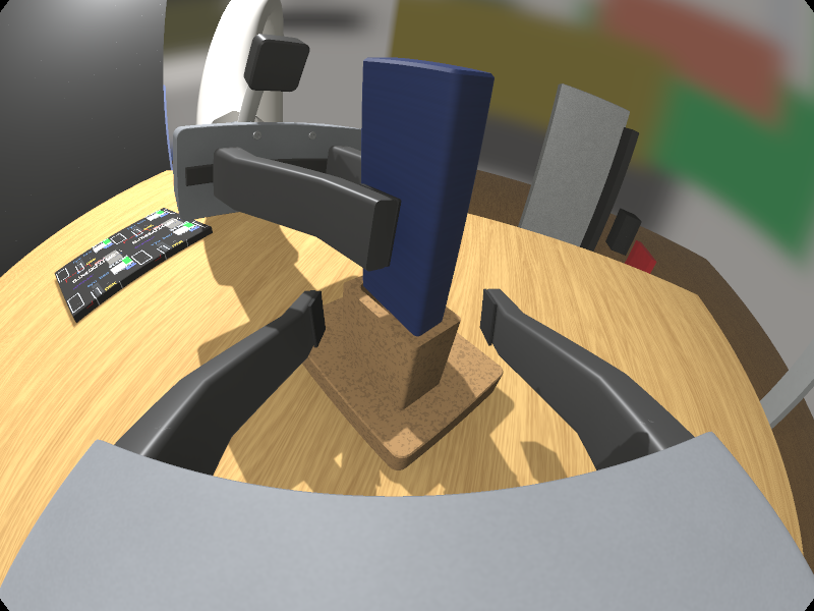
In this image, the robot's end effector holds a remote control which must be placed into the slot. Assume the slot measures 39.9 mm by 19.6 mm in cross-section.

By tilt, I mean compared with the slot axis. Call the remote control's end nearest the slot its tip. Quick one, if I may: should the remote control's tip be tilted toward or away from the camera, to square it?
Toward
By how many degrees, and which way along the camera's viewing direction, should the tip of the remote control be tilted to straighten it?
8.0° toward the camera
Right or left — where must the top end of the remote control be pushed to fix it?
It must be pushed to the right.
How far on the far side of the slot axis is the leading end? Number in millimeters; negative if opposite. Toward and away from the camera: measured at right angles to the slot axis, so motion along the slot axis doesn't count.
-13.6
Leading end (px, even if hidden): (401, 302)
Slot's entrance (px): (400, 300)
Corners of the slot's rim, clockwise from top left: (356, 285), (388, 272), (447, 317), (415, 336)
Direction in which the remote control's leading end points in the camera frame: [-0.07, 0.67, 0.74]
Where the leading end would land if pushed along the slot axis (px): (398, 321)
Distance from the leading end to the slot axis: 13.6 mm
